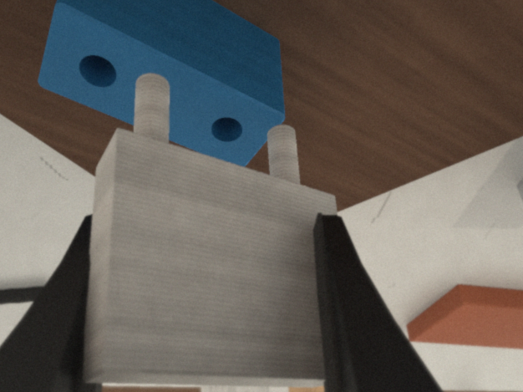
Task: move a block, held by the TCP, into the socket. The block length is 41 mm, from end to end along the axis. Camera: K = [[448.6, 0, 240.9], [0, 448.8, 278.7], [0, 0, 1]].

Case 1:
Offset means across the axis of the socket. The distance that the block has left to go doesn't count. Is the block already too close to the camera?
Yes
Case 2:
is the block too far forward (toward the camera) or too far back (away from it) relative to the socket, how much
too far forward, 3.7 mm
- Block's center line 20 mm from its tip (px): (226, 228)
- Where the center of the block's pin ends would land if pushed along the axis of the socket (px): (222, 89)
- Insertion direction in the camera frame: [0.00, -0.87, 0.49]
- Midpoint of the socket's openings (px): (166, 102)
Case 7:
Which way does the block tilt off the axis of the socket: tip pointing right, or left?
Left
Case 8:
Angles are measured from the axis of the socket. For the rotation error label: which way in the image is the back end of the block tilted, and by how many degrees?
Right, 4°
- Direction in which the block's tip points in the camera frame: [-0.04, -0.94, 0.33]
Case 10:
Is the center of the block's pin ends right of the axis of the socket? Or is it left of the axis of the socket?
Right
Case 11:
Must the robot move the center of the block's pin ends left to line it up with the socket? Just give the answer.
Yes
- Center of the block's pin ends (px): (222, 108)
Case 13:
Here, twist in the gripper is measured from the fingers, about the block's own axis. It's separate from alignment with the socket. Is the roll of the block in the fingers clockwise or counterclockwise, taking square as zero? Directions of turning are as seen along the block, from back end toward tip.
Clockwise
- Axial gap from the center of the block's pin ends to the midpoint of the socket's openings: 0.0042 m
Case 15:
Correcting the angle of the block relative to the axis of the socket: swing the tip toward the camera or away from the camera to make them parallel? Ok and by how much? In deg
10° away
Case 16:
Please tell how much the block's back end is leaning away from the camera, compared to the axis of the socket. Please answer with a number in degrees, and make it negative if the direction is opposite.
10
